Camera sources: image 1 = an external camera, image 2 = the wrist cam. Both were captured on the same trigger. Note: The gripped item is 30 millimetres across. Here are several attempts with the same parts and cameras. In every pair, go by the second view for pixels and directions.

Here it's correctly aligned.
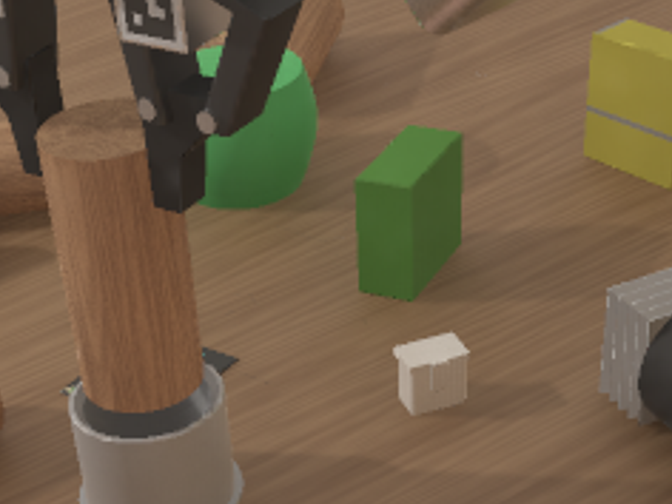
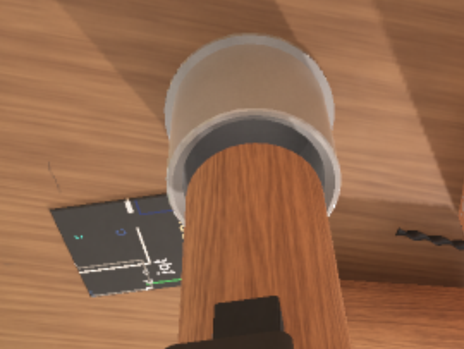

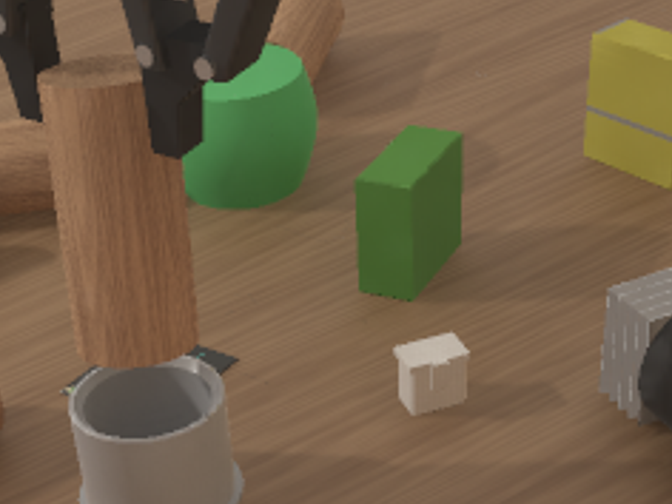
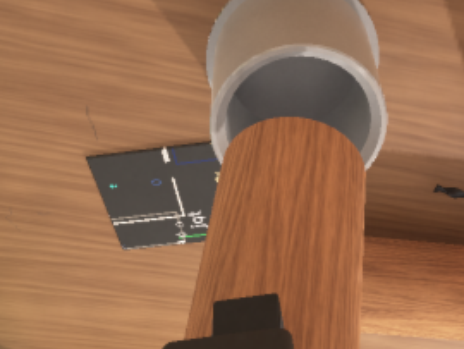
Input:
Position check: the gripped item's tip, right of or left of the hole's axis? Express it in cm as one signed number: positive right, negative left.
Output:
-0.19
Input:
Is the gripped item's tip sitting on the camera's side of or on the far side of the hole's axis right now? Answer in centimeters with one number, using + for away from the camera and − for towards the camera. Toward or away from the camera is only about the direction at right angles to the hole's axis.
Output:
0.19
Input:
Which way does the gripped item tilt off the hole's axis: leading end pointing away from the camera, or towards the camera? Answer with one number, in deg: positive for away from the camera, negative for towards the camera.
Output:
-5
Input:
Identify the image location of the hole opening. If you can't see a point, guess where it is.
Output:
(298, 131)
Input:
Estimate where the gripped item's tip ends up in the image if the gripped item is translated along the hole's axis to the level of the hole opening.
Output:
(290, 140)

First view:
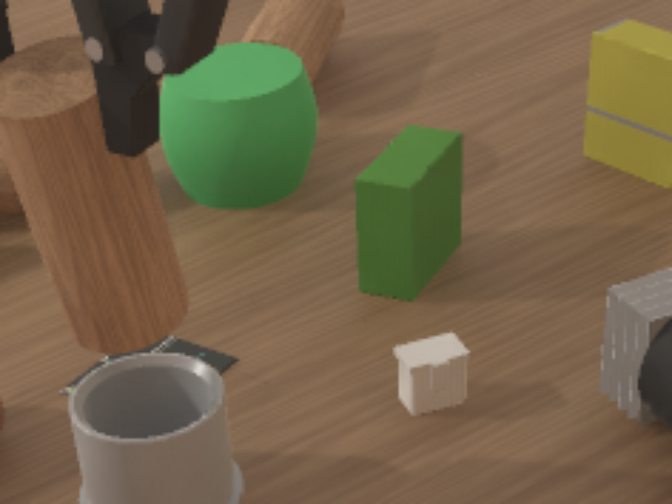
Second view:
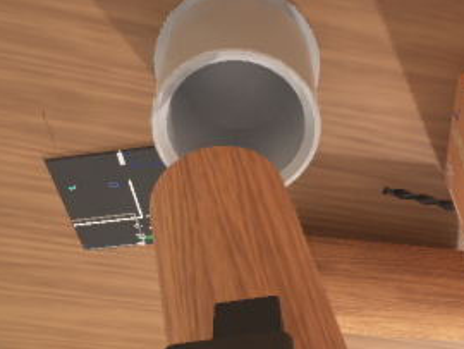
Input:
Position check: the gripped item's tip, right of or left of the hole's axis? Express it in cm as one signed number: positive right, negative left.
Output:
-0.32
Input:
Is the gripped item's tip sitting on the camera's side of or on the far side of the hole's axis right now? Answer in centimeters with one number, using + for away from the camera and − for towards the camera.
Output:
0.64
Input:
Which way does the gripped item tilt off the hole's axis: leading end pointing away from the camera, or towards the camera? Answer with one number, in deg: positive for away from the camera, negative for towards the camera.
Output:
1
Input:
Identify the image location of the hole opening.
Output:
(236, 132)
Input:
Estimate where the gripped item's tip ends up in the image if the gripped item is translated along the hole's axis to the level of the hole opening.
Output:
(221, 155)
